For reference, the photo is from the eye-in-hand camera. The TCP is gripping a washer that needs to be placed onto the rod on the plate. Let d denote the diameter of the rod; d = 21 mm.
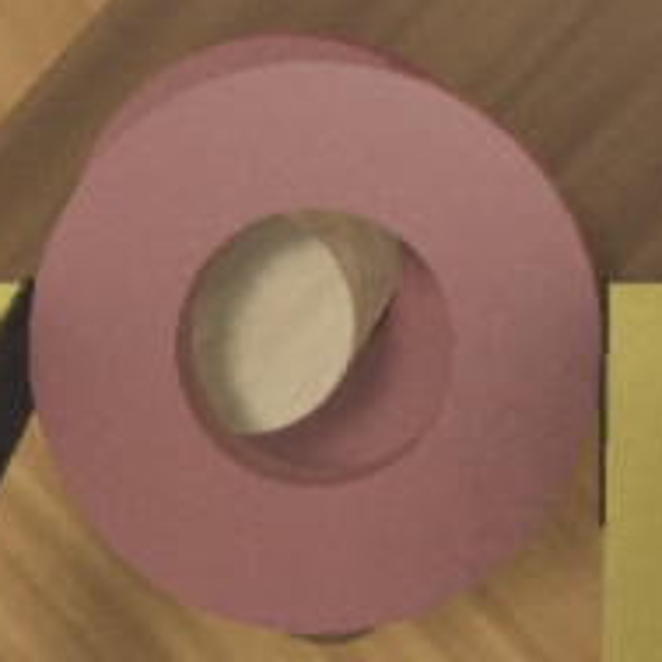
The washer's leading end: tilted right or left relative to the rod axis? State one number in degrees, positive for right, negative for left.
-3

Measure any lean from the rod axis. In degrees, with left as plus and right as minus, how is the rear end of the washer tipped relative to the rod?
-3°

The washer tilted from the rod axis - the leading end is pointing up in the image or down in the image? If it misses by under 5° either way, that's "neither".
down

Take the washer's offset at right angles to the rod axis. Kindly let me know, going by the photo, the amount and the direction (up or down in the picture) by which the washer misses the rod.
Up, 2.2 mm

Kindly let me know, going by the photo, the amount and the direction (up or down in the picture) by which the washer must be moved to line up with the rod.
Down, 2.2 mm
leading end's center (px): (326, 335)
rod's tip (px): (235, 319)
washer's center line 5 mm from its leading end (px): (315, 347)
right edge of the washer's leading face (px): (602, 336)
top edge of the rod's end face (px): (232, 203)
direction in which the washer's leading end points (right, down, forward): [0.00, 0.00, 1.00]
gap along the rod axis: 10.5 mm
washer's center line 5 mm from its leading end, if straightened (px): (312, 355)
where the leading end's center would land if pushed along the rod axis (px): (354, 297)
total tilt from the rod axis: 8°
